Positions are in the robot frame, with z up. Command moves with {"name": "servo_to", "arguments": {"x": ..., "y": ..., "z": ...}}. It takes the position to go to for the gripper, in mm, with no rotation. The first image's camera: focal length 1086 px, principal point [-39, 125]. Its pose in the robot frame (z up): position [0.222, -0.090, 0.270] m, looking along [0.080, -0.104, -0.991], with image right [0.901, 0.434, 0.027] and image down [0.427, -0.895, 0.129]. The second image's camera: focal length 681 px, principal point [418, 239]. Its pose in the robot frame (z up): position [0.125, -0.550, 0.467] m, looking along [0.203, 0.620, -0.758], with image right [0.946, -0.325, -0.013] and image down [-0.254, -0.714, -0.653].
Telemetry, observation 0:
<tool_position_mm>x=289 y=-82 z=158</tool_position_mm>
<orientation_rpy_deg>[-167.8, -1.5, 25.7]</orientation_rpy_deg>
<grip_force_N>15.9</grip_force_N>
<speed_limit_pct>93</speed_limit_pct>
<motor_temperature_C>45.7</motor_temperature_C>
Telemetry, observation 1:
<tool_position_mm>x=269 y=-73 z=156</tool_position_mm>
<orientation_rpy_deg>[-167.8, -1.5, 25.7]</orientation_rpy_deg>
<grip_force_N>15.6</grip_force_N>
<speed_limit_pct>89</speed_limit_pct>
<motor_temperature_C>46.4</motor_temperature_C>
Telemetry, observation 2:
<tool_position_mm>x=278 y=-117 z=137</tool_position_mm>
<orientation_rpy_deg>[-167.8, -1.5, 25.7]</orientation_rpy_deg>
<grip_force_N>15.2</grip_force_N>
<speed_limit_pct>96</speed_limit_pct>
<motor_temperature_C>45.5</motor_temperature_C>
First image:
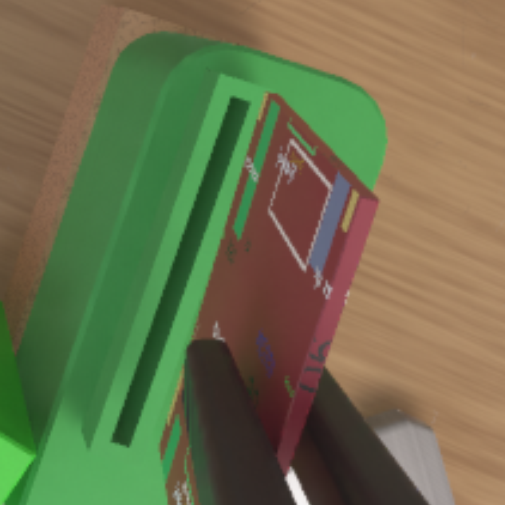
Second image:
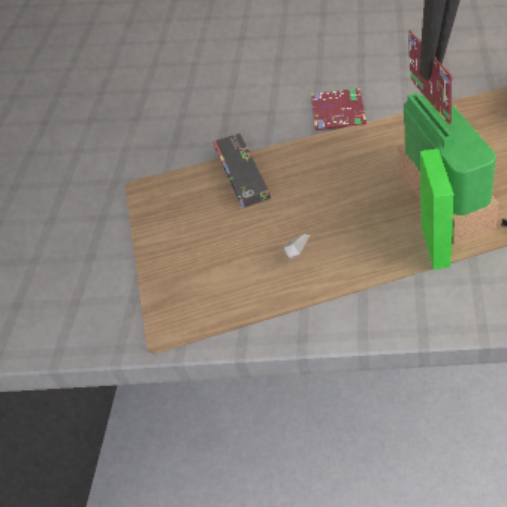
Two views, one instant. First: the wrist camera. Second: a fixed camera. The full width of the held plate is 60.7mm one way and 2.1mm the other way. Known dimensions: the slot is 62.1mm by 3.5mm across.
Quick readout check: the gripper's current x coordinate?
278 mm
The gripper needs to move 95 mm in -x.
{"name": "servo_to", "arguments": {"x": 183, "y": -117, "z": 137}}
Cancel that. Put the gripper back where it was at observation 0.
{"name": "servo_to", "arguments": {"x": 289, "y": -82, "z": 158}}
